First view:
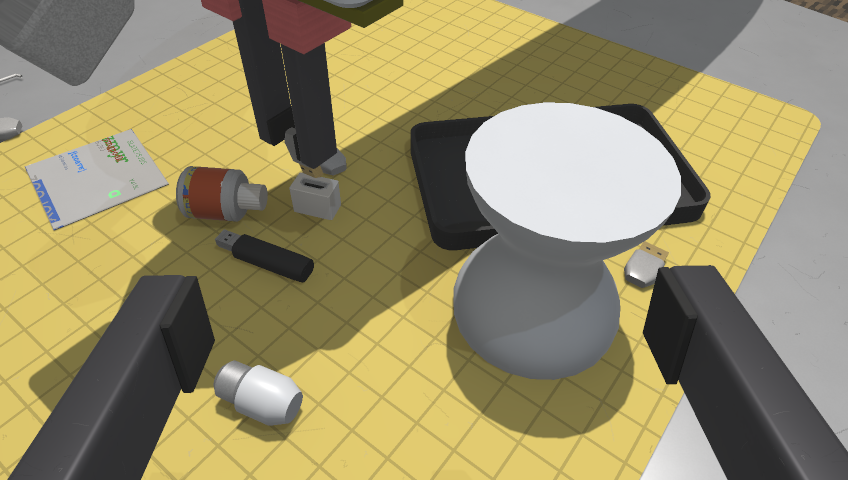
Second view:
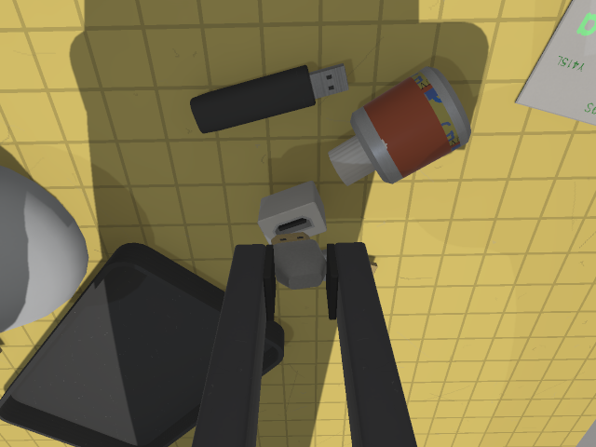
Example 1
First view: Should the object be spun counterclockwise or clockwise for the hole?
Counterclockwise
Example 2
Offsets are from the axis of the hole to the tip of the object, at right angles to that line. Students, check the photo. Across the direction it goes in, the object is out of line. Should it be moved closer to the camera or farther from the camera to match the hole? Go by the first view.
Farther
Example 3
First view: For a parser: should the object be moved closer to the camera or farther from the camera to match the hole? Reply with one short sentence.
It should be moved farther from the camera.
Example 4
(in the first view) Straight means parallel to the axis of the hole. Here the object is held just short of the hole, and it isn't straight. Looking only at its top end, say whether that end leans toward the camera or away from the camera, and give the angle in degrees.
Away from the camera, 4°
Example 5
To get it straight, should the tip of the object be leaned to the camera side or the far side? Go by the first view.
Lean it 4° to the far side.
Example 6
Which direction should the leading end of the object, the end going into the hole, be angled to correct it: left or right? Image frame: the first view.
left
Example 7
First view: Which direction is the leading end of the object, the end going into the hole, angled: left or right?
right
